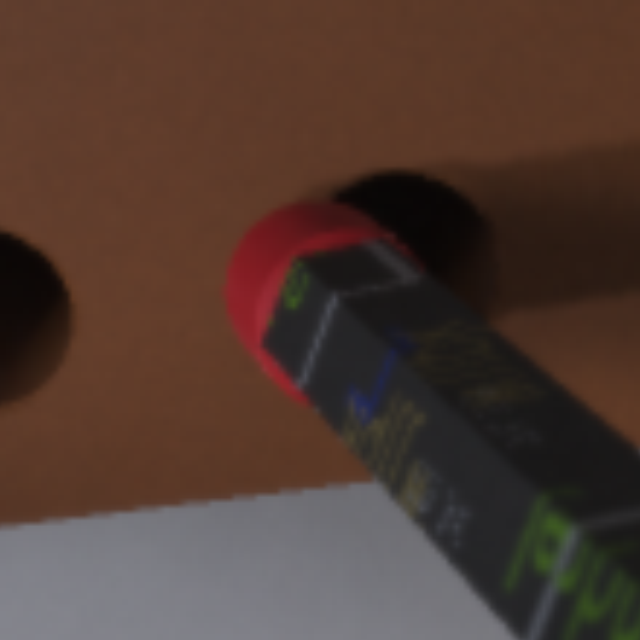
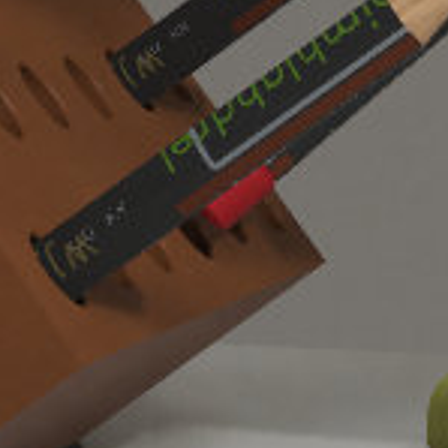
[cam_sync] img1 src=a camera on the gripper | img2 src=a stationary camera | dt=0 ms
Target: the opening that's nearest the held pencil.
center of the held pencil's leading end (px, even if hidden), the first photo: (309,284)
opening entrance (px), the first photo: (399,267)
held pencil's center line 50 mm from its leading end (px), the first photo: (544,514)
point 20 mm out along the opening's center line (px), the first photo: (397,394)
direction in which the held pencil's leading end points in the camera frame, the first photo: [-0.23, -0.19, 0.96]
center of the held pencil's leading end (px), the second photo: (197,208)
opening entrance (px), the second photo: (188,225)
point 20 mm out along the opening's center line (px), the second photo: (298,145)
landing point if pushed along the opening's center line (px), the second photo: (177,223)
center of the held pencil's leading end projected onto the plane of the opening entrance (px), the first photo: (311,263)

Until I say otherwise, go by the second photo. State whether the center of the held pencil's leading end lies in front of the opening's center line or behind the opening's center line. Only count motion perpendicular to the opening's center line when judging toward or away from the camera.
in front

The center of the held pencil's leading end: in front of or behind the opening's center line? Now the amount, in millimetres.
in front, 4.9 mm

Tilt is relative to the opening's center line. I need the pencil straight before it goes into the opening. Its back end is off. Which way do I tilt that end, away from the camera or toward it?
Toward the camera.

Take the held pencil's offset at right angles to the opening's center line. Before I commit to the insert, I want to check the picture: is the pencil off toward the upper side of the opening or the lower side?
It's off toward the upper side in the picture.
